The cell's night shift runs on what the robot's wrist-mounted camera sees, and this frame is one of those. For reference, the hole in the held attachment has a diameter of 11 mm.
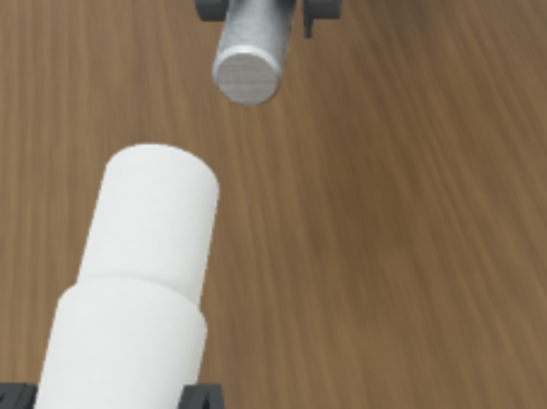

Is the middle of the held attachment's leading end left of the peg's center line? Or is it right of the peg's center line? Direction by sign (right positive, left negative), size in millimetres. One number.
-7.4
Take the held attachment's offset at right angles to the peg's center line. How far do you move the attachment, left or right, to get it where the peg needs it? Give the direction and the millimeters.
7.4 mm right
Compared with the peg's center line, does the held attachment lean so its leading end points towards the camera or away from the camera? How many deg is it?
towards, 11 degrees
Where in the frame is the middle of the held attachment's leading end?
x=162, y=182
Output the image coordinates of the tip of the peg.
x=246, y=78
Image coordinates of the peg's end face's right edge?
x=275, y=87
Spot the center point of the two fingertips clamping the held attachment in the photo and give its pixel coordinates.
x=116, y=408
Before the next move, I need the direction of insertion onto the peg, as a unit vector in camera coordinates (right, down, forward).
[-0.02, -0.67, 0.75]
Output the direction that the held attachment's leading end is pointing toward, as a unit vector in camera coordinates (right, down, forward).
[0.01, -0.80, 0.60]
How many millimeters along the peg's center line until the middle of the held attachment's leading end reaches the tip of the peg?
27.8 mm
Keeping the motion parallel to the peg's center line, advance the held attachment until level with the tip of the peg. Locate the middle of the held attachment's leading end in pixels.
x=194, y=71
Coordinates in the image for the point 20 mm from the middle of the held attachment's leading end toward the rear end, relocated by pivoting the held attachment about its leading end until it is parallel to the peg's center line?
x=134, y=283
